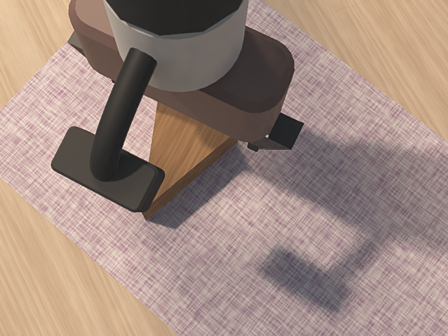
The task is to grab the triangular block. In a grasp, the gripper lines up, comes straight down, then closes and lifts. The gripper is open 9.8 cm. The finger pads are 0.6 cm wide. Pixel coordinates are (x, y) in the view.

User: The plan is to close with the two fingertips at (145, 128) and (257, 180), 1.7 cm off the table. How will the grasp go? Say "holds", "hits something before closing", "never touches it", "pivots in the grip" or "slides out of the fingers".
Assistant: holds
